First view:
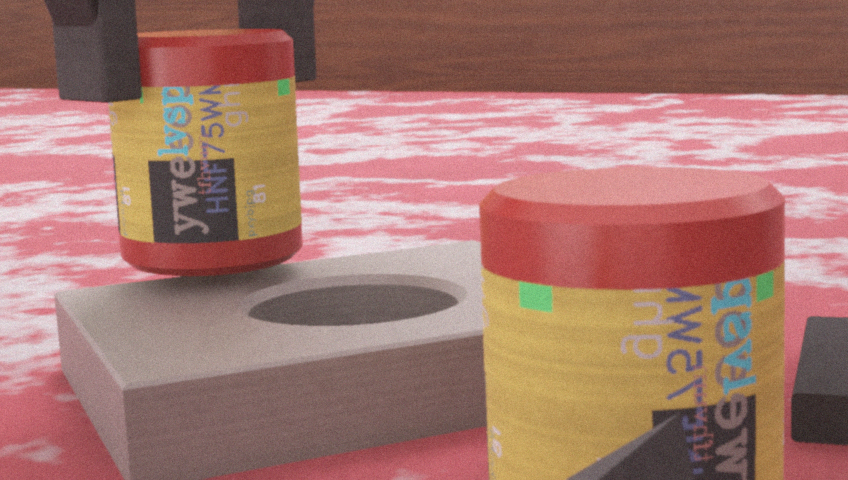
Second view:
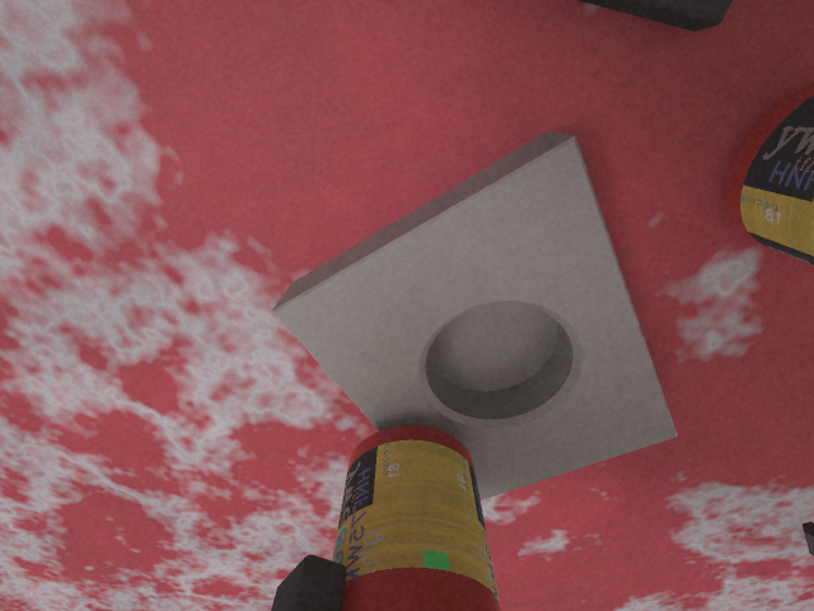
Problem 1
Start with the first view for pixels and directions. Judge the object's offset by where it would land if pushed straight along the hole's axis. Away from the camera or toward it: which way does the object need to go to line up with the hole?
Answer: toward
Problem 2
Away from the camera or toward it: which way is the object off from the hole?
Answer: away
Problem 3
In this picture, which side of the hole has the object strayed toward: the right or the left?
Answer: It has strayed toward the left.
